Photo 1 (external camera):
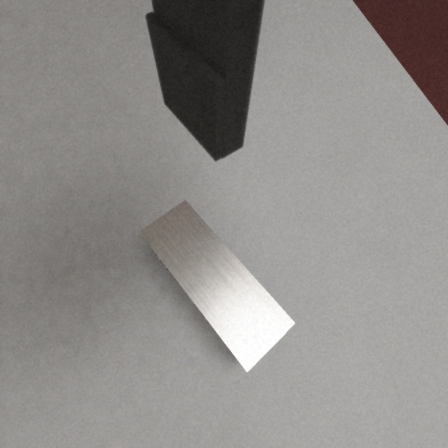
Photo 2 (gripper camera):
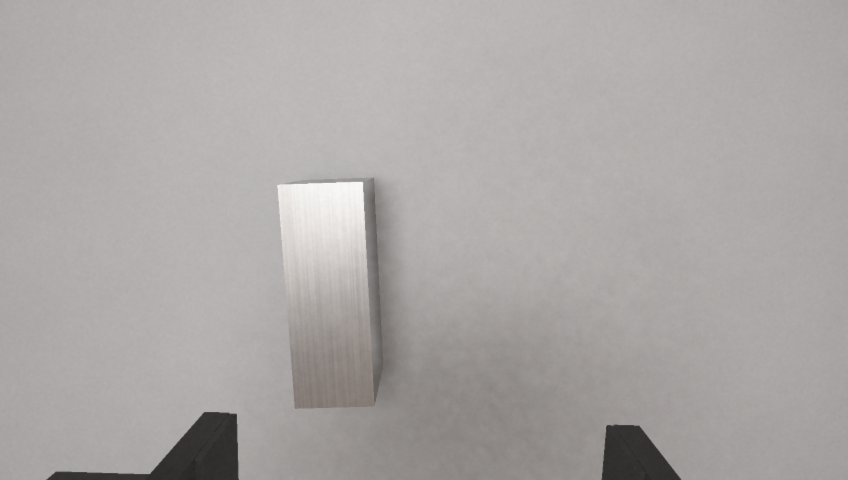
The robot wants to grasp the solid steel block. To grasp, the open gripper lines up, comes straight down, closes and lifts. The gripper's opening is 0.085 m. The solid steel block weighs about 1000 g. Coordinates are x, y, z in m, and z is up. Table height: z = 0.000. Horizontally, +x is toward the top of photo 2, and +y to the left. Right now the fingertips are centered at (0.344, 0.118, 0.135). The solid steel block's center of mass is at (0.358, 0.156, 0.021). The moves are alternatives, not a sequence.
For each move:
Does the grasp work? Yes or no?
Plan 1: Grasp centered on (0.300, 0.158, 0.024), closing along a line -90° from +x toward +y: No
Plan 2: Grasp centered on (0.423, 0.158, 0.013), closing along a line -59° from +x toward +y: No
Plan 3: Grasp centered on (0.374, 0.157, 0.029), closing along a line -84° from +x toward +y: Yes
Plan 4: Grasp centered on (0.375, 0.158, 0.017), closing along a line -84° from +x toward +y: Yes
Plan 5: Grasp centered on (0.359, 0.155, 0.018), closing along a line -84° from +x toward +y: Yes
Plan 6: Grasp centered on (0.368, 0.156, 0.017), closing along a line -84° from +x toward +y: Yes
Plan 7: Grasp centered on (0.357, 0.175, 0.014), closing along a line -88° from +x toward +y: Yes
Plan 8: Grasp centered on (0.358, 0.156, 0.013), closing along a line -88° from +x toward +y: Yes
